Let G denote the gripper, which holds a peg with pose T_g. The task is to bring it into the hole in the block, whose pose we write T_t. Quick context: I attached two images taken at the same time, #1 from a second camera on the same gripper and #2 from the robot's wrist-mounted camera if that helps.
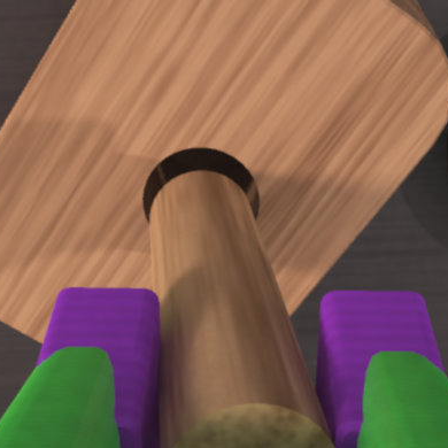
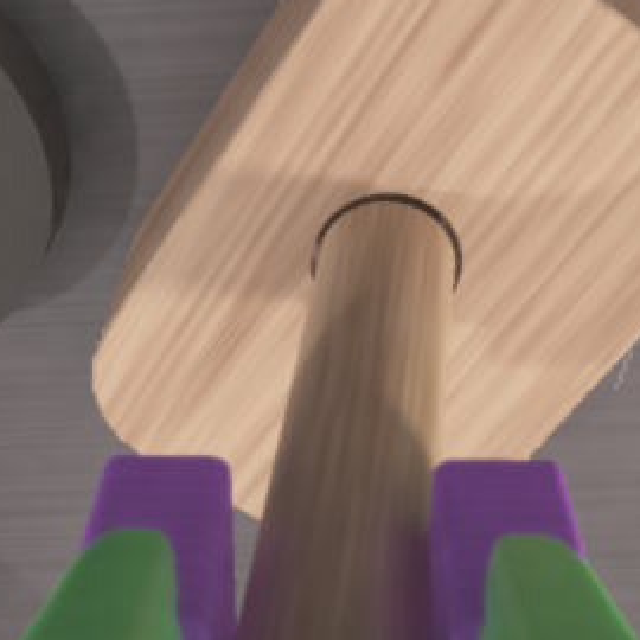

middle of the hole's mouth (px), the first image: (201, 202)
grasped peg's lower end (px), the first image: (200, 220)
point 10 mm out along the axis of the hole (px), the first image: (197, 238)
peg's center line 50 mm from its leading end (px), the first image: (239, 420)
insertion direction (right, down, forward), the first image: [0.04, -0.51, 0.86]
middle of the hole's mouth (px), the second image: (386, 265)
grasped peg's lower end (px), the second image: (386, 262)
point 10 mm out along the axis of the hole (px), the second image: (389, 312)
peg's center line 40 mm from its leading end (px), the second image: (343, 562)
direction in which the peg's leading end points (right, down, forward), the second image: [0.13, -0.65, 0.75]
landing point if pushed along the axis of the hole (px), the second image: (386, 252)
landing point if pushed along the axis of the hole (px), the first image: (201, 212)
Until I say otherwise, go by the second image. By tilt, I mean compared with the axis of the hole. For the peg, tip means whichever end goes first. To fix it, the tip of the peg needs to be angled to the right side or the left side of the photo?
It needs to be angled to the left side.
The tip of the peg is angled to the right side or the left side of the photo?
It is angled to the right side.
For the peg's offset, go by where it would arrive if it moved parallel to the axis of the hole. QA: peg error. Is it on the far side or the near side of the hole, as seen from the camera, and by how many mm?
Near side, 1.4 mm
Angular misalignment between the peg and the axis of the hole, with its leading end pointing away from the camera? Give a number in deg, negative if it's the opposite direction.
-7
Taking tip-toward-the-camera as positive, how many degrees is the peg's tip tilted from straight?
7 degrees
